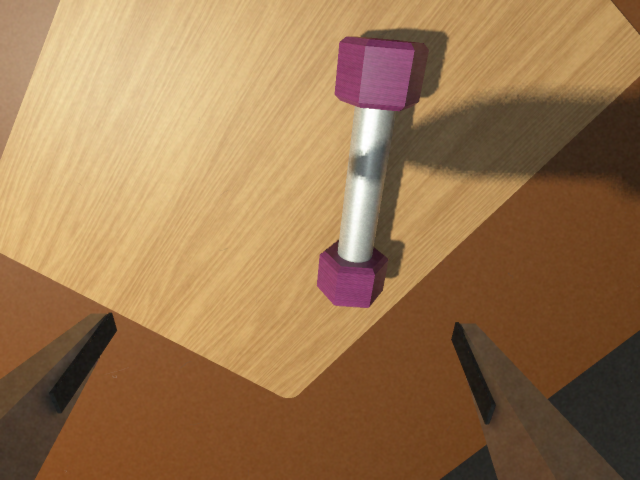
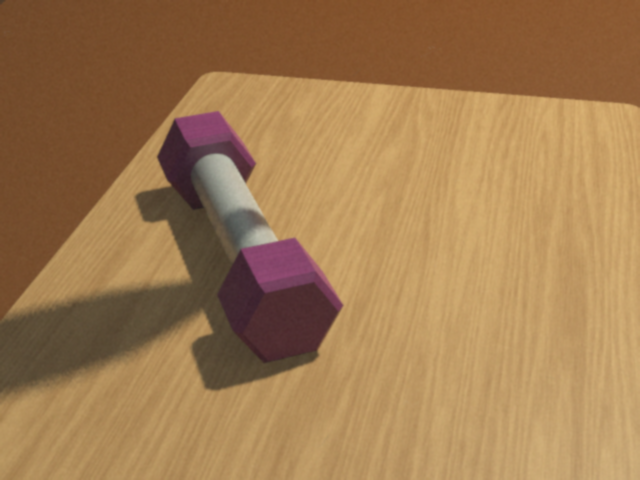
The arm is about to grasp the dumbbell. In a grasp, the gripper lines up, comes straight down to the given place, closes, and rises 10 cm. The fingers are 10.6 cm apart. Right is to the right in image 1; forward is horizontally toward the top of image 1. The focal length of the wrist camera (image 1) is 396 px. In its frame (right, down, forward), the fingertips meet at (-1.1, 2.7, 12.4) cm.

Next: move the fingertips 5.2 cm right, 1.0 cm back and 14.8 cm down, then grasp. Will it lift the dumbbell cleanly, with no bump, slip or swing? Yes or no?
Yes

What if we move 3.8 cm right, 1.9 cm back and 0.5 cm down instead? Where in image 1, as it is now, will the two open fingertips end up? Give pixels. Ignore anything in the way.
(244, 356) and (549, 364)

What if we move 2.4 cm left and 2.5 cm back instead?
(65, 378) and (372, 386)

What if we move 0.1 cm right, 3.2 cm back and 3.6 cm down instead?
(173, 323) and (418, 329)

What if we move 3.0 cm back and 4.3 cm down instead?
(176, 308) and (414, 315)
